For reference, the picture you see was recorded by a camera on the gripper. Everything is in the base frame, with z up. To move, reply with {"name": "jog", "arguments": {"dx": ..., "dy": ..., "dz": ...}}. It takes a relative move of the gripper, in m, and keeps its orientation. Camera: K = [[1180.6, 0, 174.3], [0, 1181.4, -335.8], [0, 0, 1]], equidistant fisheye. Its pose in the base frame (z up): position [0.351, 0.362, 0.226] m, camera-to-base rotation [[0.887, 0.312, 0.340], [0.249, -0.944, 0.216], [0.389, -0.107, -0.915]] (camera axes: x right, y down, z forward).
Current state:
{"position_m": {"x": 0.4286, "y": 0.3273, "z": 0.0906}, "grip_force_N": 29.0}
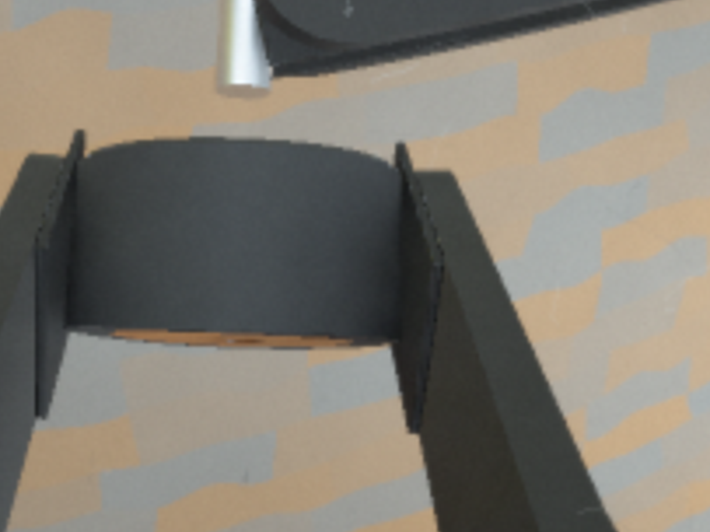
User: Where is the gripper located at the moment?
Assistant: {"x": 0.4286, "y": 0.3273, "z": 0.0906}
